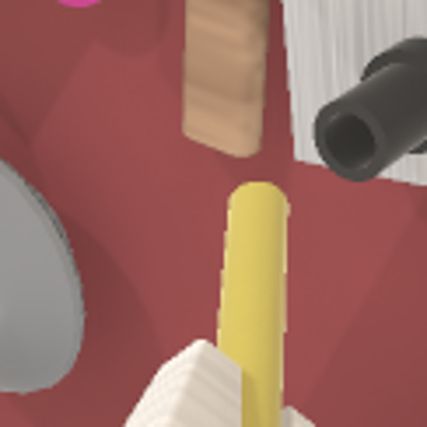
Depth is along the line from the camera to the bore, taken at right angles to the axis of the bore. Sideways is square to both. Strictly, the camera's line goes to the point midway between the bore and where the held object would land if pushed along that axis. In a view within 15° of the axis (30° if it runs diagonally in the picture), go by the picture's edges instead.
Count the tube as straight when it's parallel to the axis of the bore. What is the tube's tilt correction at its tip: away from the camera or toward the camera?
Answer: The tip needs 21° toward the camera.

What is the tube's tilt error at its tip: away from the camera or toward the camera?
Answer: The tip is off by 21° away from the camera.

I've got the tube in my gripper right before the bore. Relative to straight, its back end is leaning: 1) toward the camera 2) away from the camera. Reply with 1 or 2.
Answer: 1

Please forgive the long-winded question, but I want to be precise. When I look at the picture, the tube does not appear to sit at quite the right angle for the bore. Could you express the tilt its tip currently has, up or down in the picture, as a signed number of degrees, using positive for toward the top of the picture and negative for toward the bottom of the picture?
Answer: +27°
